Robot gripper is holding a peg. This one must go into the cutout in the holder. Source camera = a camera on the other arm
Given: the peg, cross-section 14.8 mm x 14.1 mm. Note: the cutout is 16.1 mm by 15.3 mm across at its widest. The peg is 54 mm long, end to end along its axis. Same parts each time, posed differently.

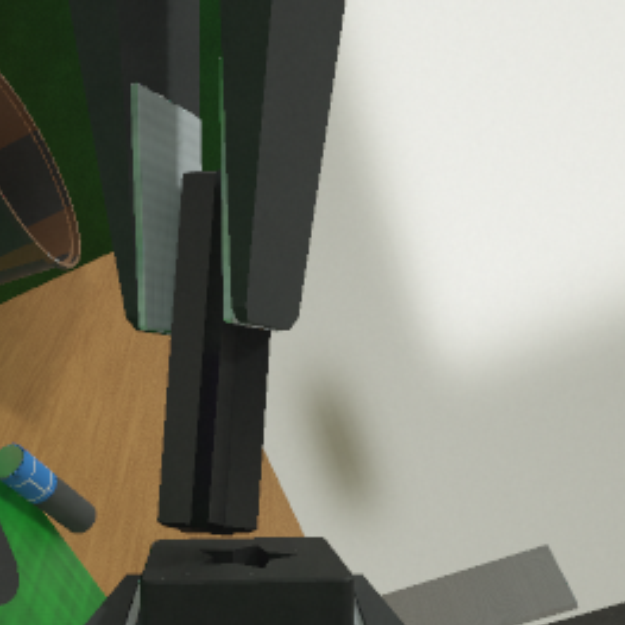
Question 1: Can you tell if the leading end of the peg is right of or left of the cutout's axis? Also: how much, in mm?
5.5 mm left
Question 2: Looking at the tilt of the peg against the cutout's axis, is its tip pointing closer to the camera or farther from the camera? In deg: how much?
17° closer
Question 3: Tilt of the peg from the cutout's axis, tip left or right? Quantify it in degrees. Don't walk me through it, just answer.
5° left
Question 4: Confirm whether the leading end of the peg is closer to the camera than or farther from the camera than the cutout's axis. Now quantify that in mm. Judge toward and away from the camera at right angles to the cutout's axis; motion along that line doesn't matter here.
0.3 mm closer

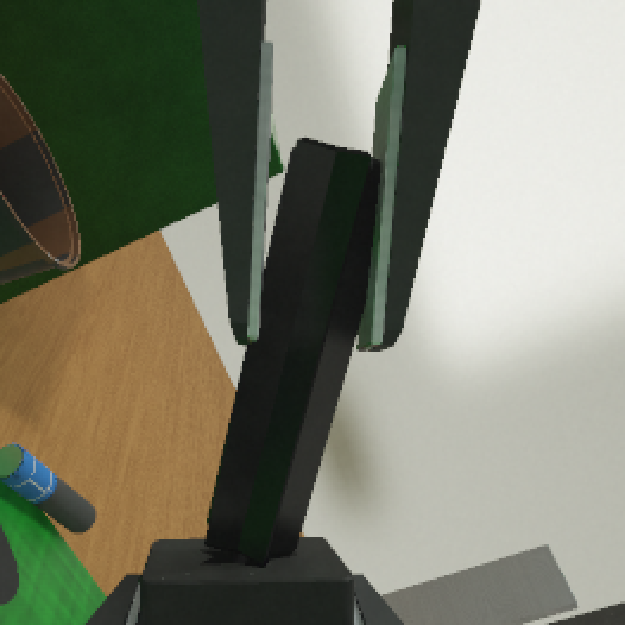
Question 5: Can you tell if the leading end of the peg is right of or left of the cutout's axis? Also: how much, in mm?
0.2 mm right
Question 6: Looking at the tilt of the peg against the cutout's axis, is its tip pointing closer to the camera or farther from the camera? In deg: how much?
10° farther
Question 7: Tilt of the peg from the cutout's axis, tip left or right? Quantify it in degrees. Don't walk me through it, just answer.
14° left
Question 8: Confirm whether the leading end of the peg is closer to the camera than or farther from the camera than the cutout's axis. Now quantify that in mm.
0.0 mm

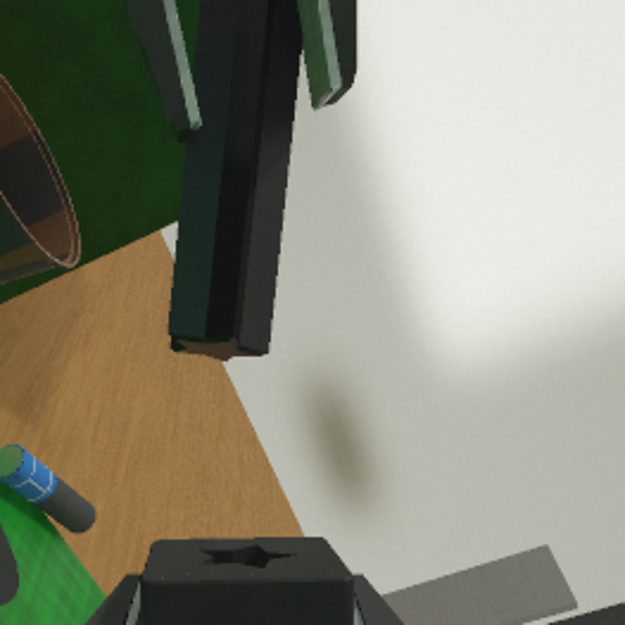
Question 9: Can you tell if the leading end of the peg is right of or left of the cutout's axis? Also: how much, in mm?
4.0 mm left
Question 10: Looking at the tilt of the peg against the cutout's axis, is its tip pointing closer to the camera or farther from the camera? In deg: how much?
11° closer
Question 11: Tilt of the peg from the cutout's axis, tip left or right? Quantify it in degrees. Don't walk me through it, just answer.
7° left
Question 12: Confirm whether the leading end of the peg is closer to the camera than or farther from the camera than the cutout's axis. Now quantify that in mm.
2.5 mm closer

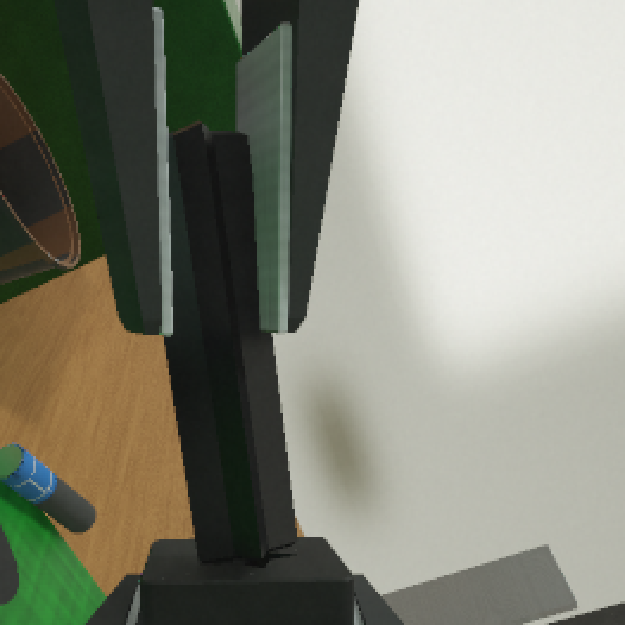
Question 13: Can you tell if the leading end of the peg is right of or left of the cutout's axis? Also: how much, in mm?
0.2 mm right
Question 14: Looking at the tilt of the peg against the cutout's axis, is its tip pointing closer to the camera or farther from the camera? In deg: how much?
0°
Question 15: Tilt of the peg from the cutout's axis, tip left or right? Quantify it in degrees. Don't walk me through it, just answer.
7° right
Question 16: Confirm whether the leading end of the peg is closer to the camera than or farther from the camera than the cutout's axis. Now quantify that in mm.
6.6 mm closer

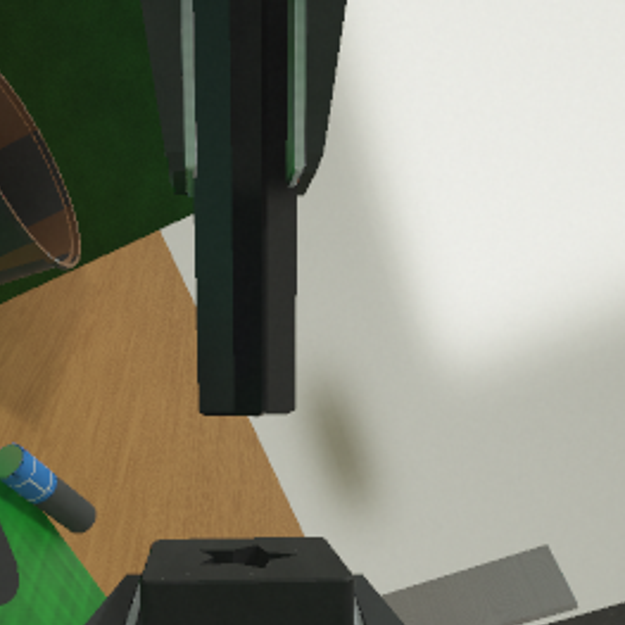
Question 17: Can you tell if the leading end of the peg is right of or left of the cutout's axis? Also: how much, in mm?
0.0 mm
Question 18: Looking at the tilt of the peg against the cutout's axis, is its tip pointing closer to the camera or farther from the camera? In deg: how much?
0°
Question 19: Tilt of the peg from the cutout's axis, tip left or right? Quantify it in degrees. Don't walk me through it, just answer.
0°
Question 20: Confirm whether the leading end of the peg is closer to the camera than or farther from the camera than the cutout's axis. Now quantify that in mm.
0.0 mm

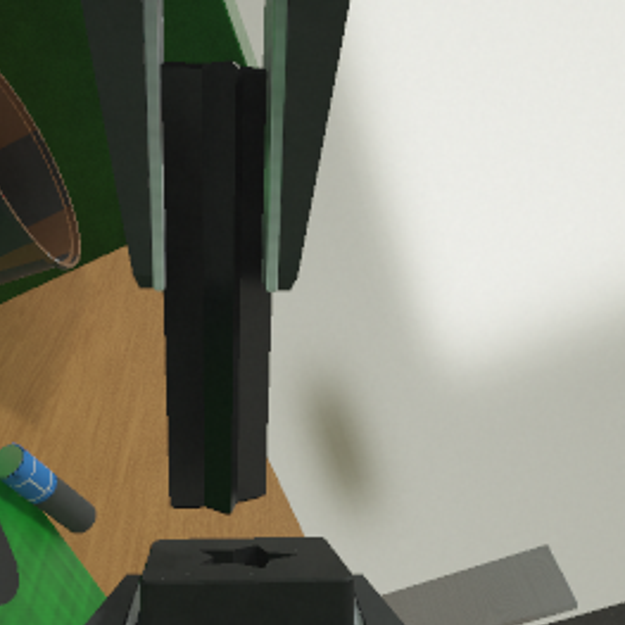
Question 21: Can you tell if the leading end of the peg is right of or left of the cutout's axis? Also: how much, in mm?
4.4 mm left
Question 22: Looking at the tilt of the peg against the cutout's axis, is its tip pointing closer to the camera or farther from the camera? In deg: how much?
13° farther
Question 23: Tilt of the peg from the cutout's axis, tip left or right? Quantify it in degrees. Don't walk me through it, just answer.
1° left
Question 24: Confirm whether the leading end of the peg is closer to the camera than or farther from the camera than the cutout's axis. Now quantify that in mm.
0.2 mm closer
